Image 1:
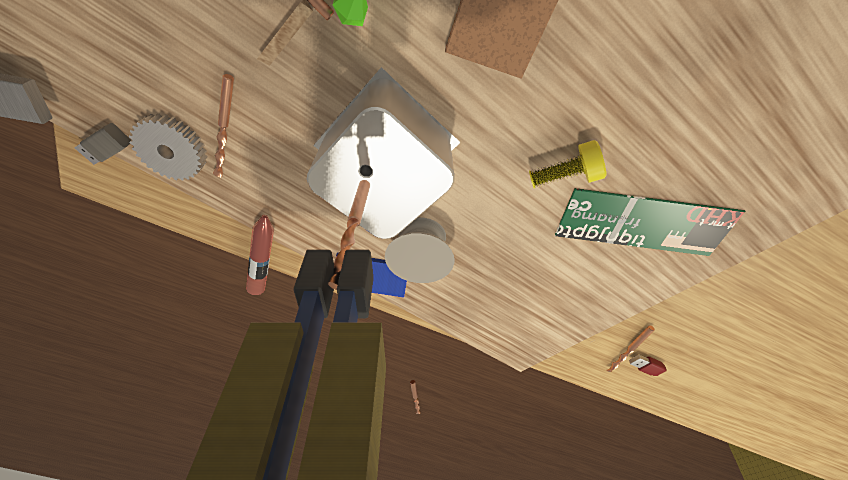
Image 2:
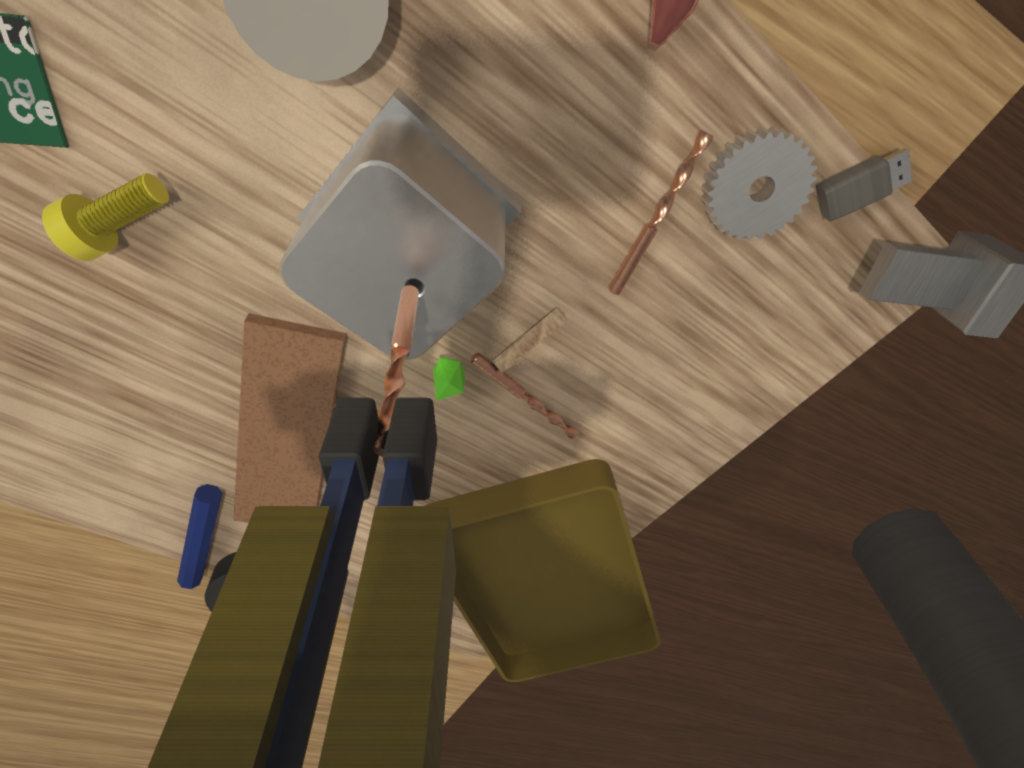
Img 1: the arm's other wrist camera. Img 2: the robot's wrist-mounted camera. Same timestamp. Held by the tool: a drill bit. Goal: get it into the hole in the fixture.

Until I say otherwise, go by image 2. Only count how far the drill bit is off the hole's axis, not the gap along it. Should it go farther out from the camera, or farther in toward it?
Farther out from the camera, 2.9 mm.
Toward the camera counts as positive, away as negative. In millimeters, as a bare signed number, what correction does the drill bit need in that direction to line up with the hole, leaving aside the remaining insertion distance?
-2.9
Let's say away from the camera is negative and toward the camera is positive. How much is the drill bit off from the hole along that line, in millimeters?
+2.9 mm
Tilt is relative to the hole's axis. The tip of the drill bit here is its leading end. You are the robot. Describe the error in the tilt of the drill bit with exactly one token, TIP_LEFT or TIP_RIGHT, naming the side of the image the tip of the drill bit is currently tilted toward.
TIP_LEFT
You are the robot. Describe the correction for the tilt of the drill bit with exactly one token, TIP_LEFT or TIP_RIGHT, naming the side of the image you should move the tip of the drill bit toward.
TIP_RIGHT
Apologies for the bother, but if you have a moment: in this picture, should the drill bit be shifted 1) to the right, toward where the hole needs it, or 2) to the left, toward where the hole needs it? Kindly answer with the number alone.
1
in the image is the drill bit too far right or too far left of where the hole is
too far left
